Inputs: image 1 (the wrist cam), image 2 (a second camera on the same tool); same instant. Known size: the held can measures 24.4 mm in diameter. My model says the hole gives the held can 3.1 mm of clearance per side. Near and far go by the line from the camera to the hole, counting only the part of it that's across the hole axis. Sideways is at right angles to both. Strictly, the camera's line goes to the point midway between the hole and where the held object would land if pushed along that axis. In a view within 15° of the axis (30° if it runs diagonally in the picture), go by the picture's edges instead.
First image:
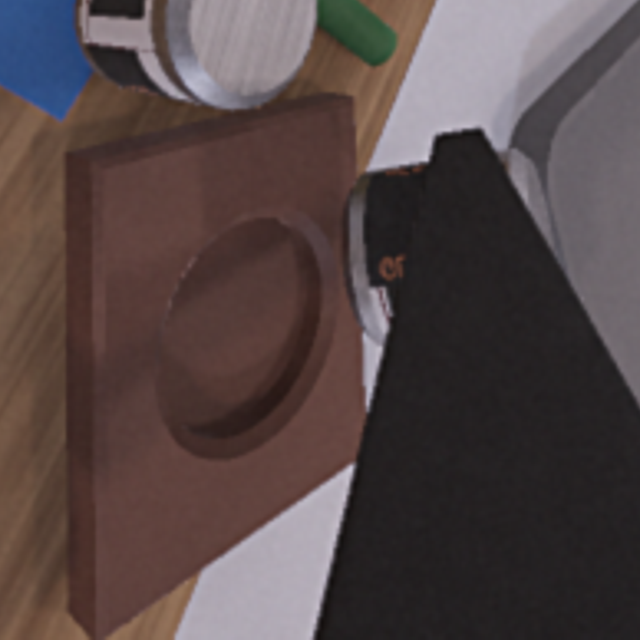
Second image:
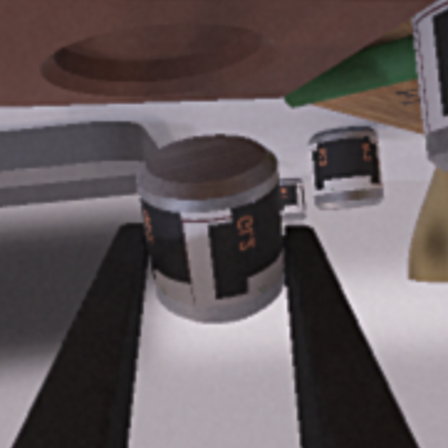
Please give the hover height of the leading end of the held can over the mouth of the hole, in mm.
12.0 mm

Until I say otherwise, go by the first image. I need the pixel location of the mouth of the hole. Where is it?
(255, 327)

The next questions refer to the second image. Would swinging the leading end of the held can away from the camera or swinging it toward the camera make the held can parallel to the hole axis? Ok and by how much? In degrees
Away, 31°

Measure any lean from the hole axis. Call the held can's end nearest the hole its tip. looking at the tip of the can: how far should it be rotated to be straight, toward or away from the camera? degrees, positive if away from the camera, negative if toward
+31°

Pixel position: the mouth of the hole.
(159, 66)

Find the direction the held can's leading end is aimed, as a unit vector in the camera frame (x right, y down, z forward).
[-0.13, -0.87, -0.47]

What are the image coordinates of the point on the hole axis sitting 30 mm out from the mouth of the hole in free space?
(177, 269)

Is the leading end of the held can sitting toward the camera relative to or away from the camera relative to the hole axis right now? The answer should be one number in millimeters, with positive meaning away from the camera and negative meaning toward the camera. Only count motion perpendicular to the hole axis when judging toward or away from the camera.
+14.0

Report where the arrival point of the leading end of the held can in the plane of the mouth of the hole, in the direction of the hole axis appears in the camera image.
(198, 86)

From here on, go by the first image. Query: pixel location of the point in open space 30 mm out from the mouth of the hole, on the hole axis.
(401, 397)

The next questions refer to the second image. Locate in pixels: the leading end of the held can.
(205, 156)

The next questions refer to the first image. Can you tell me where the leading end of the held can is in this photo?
(364, 256)

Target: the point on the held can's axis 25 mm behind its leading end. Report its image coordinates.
(524, 235)

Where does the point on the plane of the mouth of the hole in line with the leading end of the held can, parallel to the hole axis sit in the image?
(312, 239)
